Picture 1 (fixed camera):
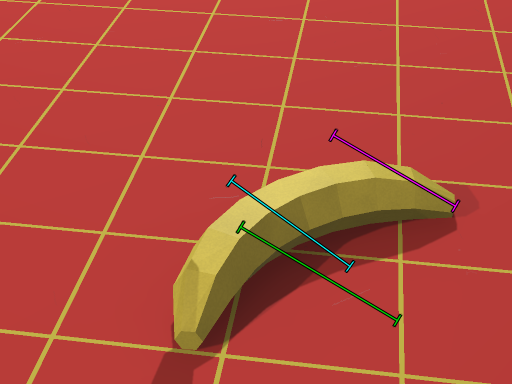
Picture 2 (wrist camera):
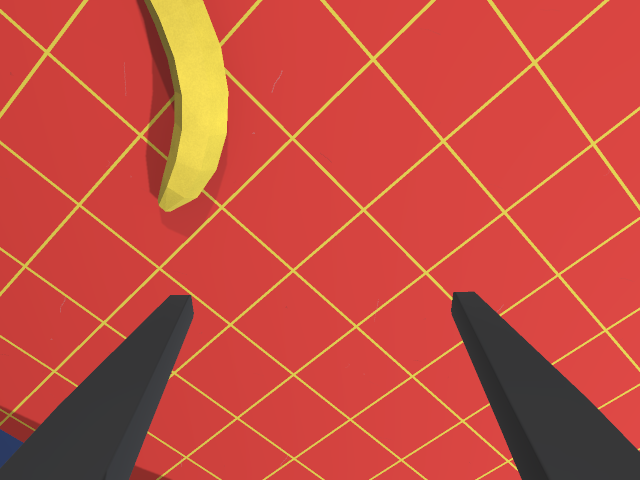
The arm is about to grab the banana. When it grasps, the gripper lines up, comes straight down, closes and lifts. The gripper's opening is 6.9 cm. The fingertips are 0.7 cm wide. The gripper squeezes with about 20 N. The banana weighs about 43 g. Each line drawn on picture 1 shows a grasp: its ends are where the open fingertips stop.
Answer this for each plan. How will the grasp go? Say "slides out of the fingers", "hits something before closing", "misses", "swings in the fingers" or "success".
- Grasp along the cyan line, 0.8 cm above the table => success
